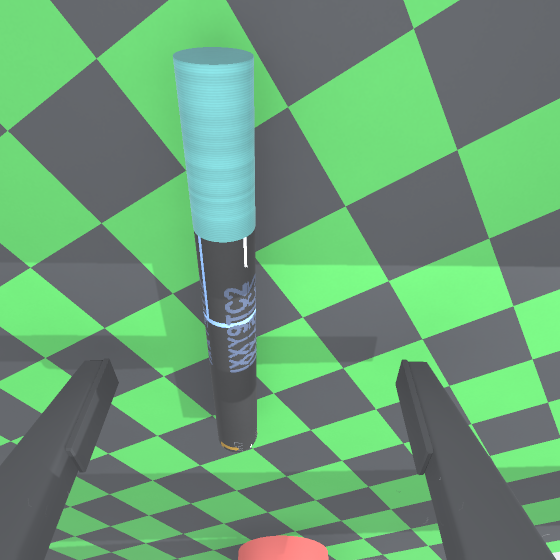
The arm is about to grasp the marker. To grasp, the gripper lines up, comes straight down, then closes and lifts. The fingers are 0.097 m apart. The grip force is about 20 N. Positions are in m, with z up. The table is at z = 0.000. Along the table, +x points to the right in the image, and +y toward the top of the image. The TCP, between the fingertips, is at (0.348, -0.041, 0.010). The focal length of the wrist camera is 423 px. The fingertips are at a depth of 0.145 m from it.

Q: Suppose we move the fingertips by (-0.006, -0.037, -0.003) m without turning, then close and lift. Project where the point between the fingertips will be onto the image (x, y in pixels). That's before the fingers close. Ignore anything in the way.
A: (243, 422)

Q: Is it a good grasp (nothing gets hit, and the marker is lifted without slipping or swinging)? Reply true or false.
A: true

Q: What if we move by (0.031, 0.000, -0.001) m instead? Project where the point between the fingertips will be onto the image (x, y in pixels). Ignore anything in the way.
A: (346, 370)

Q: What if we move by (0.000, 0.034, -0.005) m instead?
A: (252, 285)

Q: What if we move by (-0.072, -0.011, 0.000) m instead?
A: (57, 389)

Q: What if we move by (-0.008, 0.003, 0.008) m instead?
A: (228, 385)

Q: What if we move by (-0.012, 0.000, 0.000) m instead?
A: (221, 370)
